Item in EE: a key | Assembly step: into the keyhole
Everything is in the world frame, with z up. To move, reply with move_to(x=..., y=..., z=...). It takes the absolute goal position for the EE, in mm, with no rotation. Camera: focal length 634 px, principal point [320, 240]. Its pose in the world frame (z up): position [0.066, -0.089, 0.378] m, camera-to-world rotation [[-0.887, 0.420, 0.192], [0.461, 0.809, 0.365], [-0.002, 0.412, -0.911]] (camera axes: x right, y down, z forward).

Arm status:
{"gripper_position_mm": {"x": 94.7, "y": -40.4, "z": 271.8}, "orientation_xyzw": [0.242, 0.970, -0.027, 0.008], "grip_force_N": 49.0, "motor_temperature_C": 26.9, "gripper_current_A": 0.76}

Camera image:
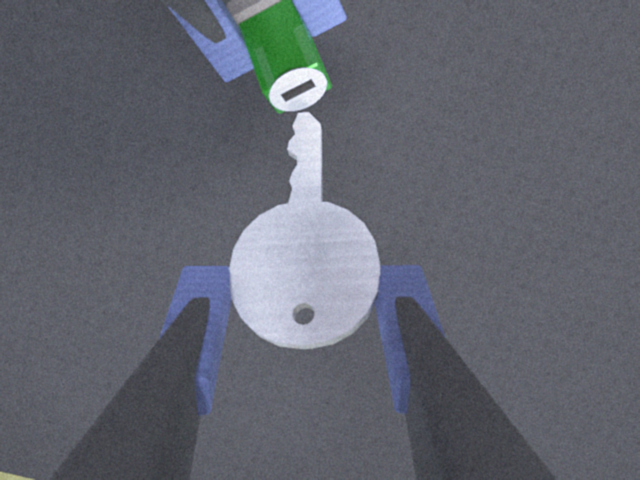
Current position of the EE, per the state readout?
{"x": 94.7, "y": -40.4, "z": 271.8}

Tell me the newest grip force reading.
49.0 N

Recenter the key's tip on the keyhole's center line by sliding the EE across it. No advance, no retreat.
move_to(x=94.4, y=-38.1, z=269.8)
